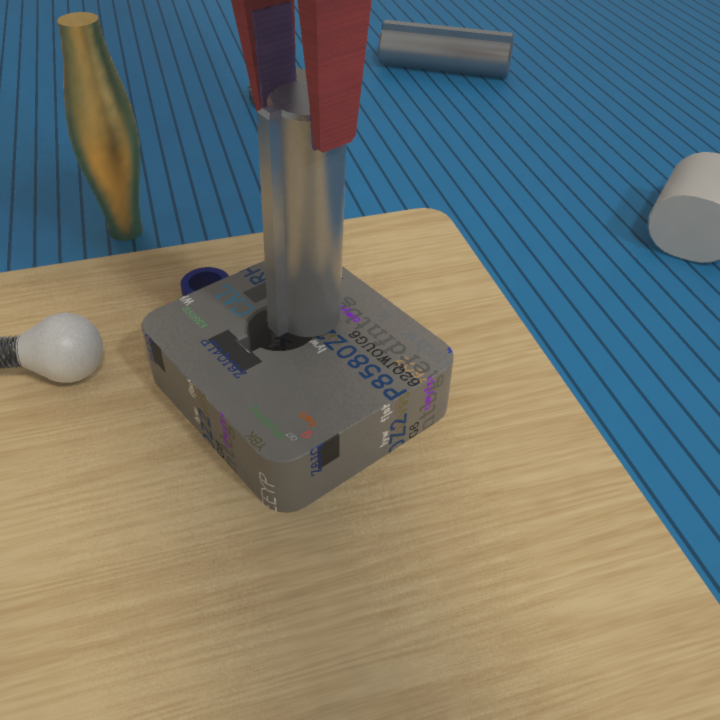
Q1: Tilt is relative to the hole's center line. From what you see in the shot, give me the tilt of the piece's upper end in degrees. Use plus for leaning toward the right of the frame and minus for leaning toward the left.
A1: 2°
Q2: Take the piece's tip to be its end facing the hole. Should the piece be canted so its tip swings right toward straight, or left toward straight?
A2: Right
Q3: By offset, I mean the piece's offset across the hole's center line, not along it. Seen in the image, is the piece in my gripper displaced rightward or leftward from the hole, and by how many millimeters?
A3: Rightward, 9.6 mm
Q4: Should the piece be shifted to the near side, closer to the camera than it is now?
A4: Yes
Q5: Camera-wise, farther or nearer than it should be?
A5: Farther
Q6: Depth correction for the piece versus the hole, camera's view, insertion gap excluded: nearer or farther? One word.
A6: nearer
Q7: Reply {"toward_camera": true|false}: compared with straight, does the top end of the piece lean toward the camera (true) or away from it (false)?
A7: {"toward_camera": true}
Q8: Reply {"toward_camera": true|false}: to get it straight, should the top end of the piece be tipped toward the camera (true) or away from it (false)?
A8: {"toward_camera": false}
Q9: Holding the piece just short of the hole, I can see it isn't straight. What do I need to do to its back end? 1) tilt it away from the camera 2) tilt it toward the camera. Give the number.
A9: 1
